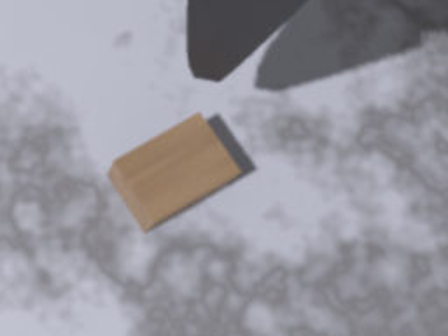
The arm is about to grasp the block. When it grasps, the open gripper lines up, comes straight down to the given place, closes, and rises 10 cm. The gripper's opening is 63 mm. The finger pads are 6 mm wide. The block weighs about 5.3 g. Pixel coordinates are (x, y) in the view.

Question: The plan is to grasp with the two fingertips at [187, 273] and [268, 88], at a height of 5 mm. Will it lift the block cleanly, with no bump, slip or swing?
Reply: No
